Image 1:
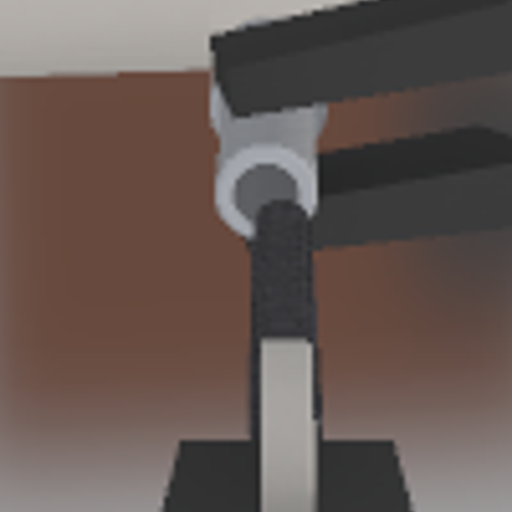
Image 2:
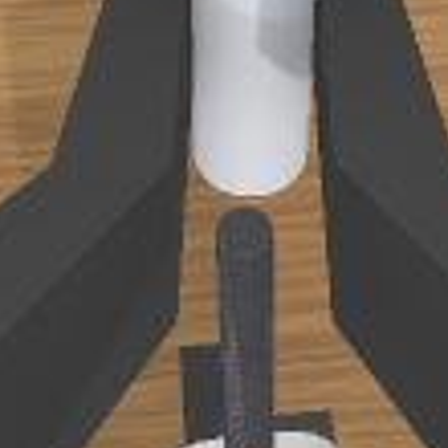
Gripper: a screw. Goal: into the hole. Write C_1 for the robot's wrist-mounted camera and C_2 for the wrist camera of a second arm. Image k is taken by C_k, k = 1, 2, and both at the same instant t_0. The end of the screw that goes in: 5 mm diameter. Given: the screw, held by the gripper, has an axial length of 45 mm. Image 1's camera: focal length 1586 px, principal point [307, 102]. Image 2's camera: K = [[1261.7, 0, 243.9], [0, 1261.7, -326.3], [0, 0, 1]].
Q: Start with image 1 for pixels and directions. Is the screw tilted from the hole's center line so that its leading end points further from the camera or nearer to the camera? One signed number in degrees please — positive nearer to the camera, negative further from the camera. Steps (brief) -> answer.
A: If it were straight, the screw would be seen about 23° from end-on
It's seen about 24° from end-on
Its tail end leans 24 - 23 = 1° further from the camera, so its leading end points nearer to the camera
Answer: 1

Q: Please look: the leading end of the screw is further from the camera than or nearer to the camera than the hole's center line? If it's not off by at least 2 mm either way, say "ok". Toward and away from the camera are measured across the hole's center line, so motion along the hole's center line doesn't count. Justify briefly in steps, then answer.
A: Image 1: leading end at [281, 224], hole at [266, 195]
Image 2: leading end at [244, 229], hole at [249, 151]
Let g be the gap along the axis, d the offset away from image 1's camera, and s the offset to the right in image 1
s ≈ 1.4 mm
In image 1 it looks 2.4 mm out along the axis: 0.37 g + 0.93 d - 0.01 s = 2.4
In image 2 it looks 6.1 mm out along the axis: 0.64 g - 0.11 d + 0.76 s = 6.1
Solving: g = 7.8 mm, d = -0.5 mm
Answer: ok

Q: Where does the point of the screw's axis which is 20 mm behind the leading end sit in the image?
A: [284, 338]

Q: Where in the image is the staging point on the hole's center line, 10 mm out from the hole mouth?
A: [265, 239]

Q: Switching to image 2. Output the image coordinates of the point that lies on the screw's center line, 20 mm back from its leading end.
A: [248, 373]

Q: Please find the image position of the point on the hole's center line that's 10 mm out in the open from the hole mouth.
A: [248, 232]

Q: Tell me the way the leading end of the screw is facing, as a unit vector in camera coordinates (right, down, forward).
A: [-0.02, -0.87, -0.49]

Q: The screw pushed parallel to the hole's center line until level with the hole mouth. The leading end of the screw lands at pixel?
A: [245, 166]

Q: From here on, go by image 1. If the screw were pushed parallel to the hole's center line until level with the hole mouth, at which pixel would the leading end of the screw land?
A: [281, 190]
